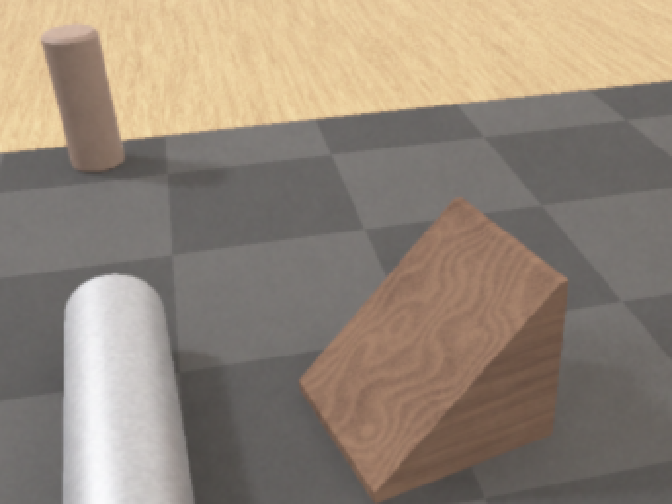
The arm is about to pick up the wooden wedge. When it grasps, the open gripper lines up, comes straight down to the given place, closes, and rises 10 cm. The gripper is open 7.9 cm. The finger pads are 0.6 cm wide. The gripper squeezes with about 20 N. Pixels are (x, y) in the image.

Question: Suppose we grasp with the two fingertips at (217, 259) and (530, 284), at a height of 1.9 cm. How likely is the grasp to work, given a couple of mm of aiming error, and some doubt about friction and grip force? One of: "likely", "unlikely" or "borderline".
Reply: unlikely
